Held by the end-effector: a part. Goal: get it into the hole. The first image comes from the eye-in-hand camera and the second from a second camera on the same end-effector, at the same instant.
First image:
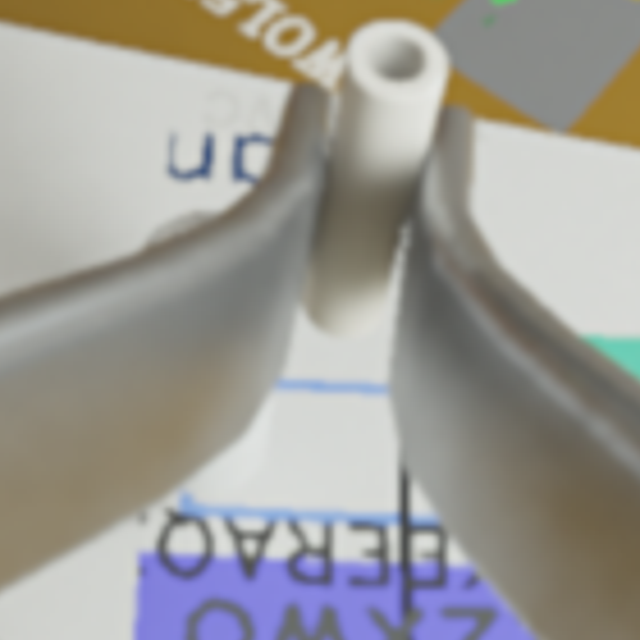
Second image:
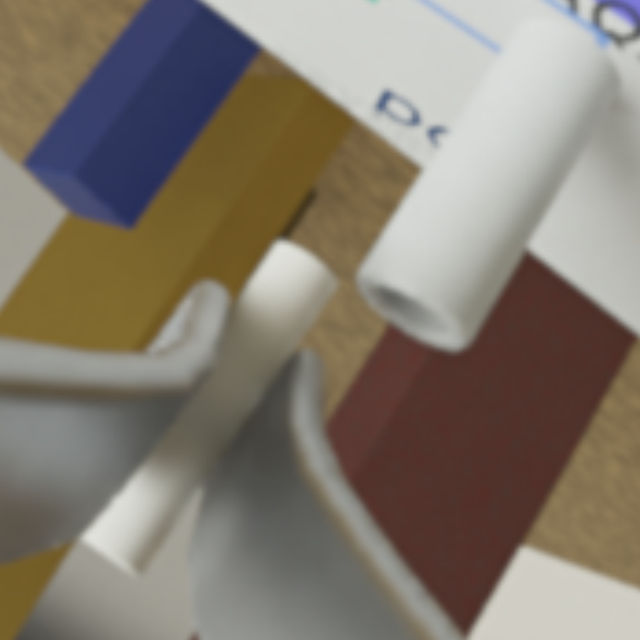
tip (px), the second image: (306, 265)
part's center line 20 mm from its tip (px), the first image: (374, 159)
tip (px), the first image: (343, 303)
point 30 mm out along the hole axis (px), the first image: (224, 37)
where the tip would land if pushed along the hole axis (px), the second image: (323, 239)

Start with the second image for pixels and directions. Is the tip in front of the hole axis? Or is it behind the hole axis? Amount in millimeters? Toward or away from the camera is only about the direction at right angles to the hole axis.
5 mm in front

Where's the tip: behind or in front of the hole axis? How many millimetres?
5 mm in front
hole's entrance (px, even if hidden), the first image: (212, 268)
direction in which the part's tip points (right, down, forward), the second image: [0.52, -0.78, 0.34]

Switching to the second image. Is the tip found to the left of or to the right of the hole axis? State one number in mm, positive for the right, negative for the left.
-10

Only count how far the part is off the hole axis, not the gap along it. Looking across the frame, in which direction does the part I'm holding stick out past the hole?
To the left.
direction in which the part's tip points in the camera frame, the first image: [-0.13, 0.69, 0.71]
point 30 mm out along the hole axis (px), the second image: (240, 586)
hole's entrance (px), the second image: (410, 314)
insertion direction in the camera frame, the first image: [-0.11, 0.69, 0.71]
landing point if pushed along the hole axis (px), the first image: (340, 321)
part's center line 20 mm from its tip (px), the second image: (181, 448)

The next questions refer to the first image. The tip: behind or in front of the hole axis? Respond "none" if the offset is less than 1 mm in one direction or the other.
in front

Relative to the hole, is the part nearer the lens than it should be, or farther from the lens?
Nearer
